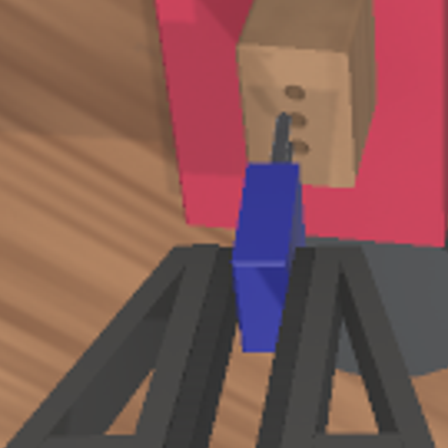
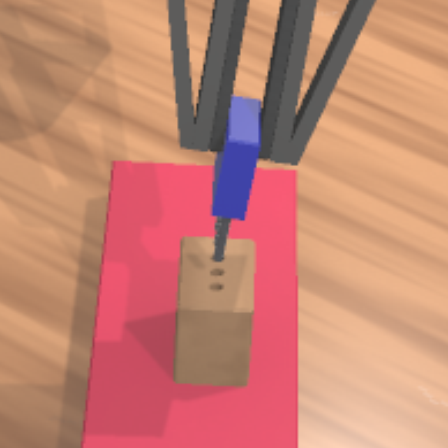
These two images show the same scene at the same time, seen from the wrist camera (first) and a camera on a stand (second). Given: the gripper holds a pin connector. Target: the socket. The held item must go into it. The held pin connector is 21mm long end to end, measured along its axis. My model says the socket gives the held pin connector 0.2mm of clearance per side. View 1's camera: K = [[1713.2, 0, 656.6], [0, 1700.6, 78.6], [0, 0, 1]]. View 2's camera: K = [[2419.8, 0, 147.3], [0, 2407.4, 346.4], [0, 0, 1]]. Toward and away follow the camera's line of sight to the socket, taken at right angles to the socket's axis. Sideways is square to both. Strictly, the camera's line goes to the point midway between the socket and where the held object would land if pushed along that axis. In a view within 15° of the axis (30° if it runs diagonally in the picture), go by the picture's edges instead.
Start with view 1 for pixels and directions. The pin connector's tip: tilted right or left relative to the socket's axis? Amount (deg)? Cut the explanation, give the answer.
left, 7°
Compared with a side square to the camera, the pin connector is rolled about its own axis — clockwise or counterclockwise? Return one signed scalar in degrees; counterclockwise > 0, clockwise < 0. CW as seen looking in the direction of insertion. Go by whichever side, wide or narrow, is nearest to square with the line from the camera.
9
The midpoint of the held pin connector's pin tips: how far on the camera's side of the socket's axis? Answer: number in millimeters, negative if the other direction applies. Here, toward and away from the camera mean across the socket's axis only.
0.6
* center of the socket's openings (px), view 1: (296, 121)
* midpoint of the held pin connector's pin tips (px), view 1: (286, 145)
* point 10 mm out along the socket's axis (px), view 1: (273, 193)
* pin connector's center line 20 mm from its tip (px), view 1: (264, 305)
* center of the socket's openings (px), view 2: (216, 271)
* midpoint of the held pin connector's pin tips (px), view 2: (218, 244)
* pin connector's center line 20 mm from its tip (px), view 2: (243, 122)
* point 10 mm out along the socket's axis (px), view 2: (220, 211)
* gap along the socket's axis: 4.2 mm
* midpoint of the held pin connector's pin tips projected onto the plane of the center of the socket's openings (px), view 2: (216, 269)
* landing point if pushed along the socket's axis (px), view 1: (295, 116)
